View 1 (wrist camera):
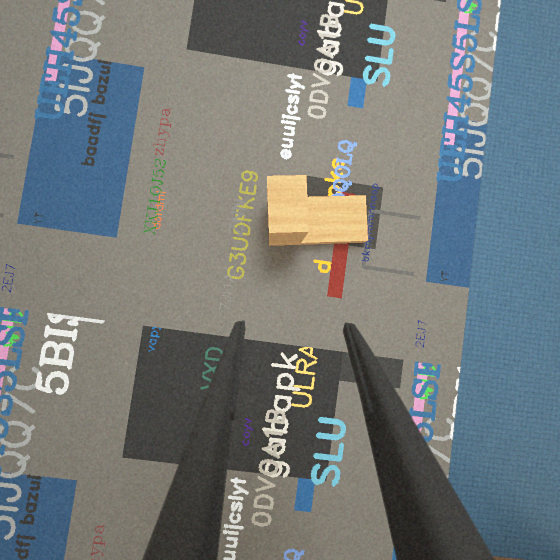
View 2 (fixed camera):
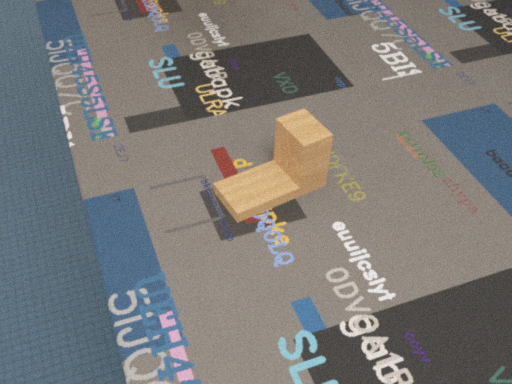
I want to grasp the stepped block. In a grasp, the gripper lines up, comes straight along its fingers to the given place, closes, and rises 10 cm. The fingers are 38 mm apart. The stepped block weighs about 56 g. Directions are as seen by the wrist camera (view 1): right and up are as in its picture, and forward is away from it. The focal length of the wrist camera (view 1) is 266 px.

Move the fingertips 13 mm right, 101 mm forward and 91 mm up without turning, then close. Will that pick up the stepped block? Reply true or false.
false

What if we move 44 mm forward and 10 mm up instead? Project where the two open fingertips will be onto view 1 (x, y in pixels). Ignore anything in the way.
(255, 292) and (324, 294)

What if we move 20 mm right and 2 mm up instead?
(297, 318) and (395, 320)

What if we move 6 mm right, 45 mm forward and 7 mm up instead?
(266, 297) and (334, 299)
